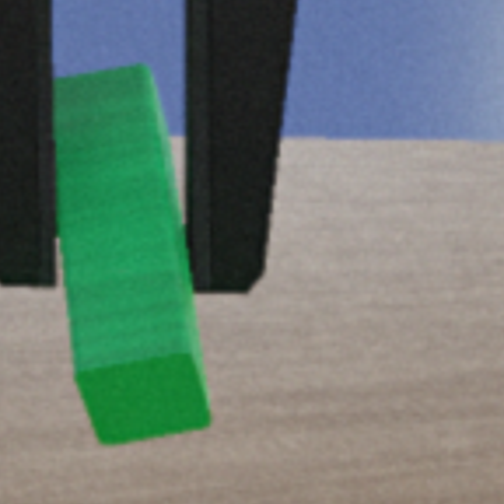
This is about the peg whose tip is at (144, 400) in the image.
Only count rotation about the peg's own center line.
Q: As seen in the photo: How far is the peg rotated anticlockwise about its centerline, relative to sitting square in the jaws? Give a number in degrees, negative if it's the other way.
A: 16.3
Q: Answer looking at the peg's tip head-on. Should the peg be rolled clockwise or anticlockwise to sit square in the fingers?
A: clockwise
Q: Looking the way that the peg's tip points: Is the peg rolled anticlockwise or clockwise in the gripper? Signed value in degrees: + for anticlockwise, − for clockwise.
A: -16.3
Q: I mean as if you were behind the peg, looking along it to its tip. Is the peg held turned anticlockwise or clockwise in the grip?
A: clockwise
